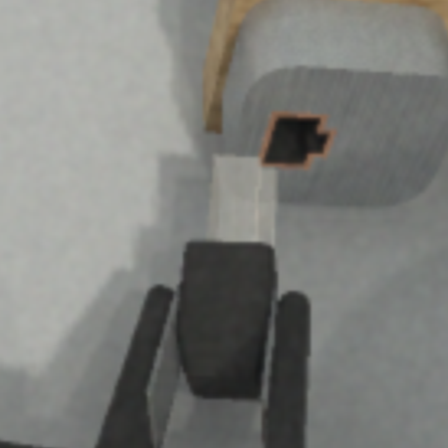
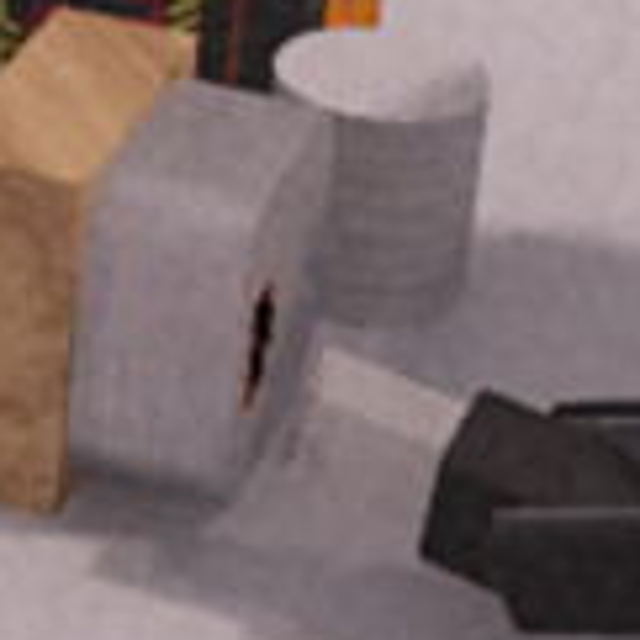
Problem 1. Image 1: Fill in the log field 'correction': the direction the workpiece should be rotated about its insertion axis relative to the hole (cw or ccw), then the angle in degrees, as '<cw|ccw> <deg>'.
cw 14

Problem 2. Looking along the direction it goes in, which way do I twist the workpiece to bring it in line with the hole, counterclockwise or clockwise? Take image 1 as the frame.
Twist it 14° clockwise.

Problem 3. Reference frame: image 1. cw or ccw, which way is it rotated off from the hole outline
ccw

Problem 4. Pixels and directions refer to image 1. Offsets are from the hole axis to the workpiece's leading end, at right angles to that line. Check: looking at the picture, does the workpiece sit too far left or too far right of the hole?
Too far left

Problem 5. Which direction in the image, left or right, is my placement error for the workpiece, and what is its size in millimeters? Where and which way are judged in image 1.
Left, 8.4 mm

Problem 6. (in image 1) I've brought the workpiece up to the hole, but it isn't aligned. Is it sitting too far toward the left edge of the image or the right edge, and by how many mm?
The left edge, 8.4 mm

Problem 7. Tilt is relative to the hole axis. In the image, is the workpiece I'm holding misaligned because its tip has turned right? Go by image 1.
Yes

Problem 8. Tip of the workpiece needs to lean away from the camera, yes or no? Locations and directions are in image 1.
Yes

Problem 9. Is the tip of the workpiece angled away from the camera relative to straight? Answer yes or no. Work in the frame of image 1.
no

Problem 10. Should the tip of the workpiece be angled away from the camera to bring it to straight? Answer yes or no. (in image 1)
yes

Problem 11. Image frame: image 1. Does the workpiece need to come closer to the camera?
No.
